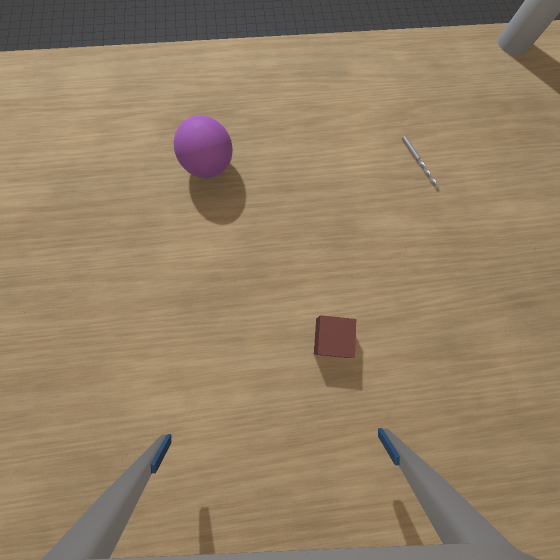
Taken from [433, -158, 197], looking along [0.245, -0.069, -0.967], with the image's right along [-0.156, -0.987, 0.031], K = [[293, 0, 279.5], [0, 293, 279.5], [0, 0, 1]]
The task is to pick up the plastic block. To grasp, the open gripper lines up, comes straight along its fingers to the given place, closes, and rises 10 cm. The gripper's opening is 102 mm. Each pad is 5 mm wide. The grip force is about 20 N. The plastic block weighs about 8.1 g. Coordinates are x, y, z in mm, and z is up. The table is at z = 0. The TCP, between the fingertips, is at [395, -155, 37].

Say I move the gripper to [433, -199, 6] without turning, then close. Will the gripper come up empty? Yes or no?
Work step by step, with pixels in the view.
Open fingertips: [254, 347] and [413, 344]
Their height above the table: 6 mm
Way in: clear.
The fingers overlap it by 13 mm from their tips.
Width at the pads: 22 mm
Once gripped, the pads press on it head-on.
Weight: about 8.1 g
Center of mass: [334, 337]
The pads can hold that.
Answer: No
